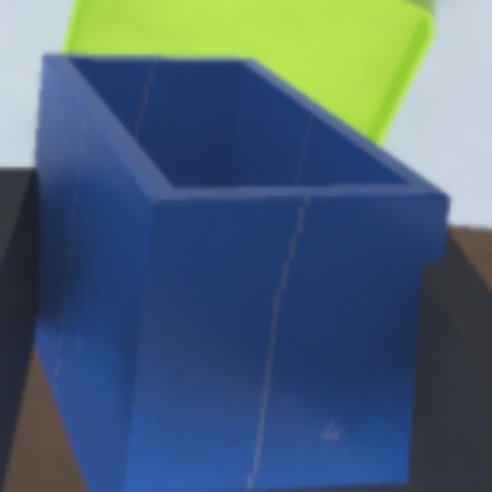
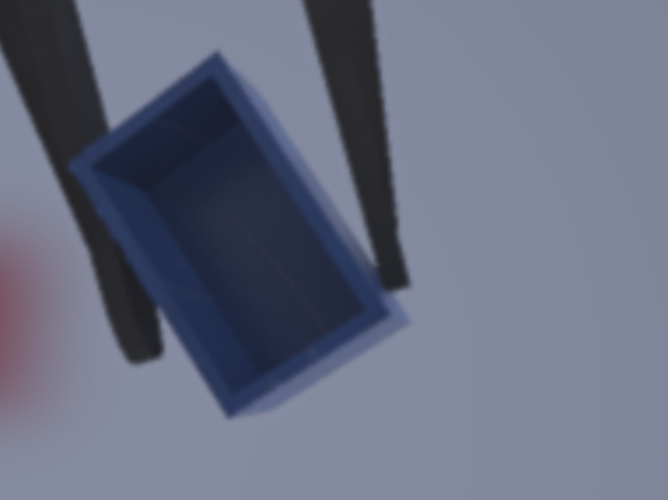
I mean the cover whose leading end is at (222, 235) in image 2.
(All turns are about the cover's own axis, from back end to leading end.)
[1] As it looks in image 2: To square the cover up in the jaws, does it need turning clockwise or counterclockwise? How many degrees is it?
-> 17 degrees clockwise

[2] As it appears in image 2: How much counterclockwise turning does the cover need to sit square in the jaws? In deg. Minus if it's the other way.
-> -17

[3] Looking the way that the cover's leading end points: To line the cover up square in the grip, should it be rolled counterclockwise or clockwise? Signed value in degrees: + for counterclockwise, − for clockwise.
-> +17

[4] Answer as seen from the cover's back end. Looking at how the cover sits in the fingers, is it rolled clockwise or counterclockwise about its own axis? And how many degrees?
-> 17 degrees clockwise
